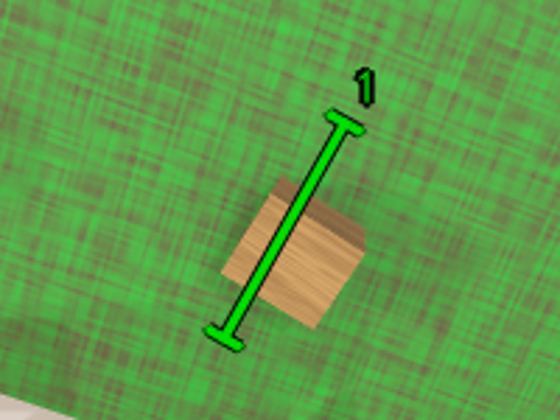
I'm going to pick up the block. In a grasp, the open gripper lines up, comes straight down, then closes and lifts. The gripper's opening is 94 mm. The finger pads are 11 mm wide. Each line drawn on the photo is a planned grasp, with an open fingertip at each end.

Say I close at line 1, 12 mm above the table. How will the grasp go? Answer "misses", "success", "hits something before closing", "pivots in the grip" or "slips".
success
